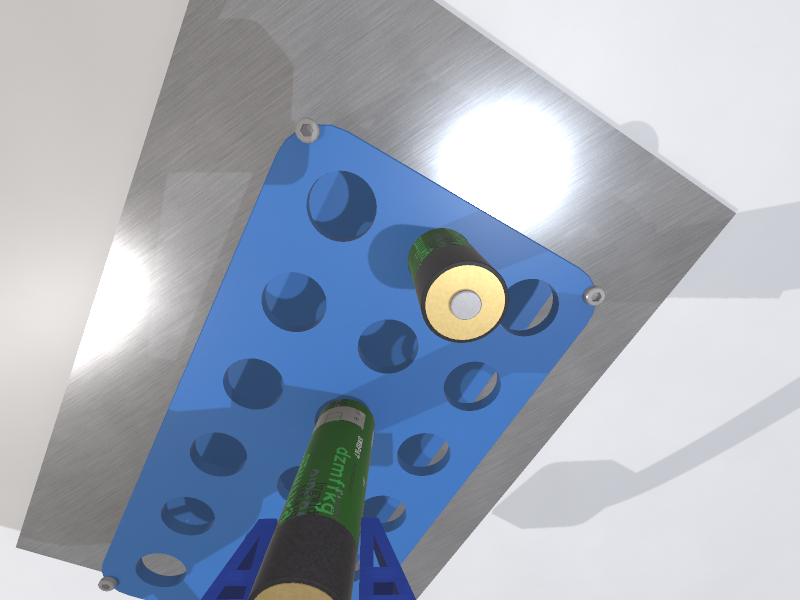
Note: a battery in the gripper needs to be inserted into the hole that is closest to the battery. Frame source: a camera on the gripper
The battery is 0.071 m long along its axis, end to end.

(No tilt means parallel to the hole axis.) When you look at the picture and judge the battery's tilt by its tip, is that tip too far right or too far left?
The tip is too far right.
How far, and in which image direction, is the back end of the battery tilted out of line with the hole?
5° to the left
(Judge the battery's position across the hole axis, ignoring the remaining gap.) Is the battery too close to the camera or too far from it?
Too close
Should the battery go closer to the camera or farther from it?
Farther
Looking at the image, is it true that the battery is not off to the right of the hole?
No
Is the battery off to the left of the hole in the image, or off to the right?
It's off to the right.
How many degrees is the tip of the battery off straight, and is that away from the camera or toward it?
5°, away from the camera
